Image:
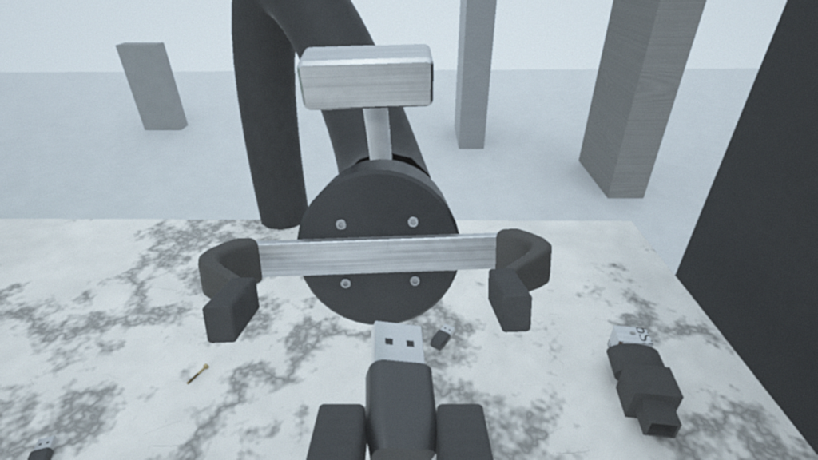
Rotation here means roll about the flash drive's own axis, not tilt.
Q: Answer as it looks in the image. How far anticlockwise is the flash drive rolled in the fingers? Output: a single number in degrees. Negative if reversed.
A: -16
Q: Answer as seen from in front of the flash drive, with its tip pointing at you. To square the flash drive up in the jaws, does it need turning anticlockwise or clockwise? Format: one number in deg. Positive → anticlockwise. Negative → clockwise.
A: -16
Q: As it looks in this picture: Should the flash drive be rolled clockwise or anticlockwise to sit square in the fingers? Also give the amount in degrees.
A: Anticlockwise, 16°
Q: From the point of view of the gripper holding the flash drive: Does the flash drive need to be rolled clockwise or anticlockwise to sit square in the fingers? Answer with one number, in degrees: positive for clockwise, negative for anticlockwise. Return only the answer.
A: -16
